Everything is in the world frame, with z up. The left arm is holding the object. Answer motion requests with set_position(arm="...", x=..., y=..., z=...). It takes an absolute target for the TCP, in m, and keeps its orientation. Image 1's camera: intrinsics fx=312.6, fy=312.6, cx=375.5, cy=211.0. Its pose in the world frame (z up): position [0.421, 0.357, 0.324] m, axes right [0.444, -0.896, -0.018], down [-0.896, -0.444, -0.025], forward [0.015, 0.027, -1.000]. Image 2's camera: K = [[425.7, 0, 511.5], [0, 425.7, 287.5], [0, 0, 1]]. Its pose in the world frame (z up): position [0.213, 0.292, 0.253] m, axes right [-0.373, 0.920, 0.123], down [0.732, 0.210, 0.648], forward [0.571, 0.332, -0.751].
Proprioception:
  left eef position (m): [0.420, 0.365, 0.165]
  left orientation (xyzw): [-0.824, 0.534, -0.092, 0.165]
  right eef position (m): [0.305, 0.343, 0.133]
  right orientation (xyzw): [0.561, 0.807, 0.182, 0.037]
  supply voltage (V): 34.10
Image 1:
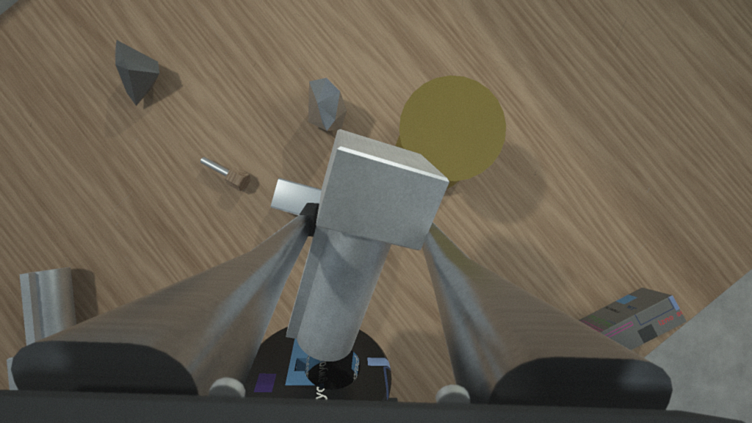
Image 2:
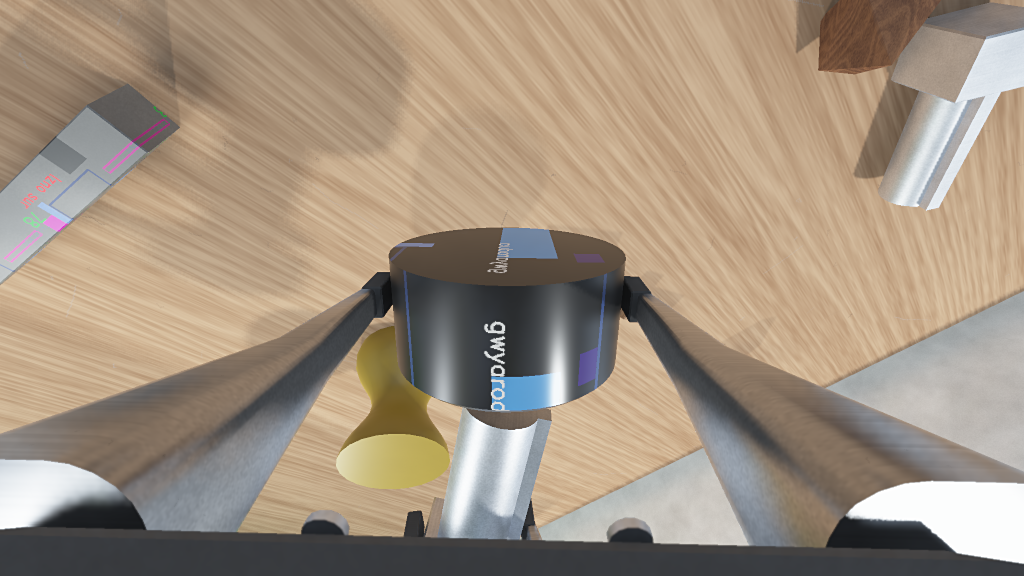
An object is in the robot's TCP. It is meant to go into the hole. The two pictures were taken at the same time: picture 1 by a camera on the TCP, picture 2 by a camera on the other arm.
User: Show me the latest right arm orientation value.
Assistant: [0.561, 0.807, 0.182, 0.037]
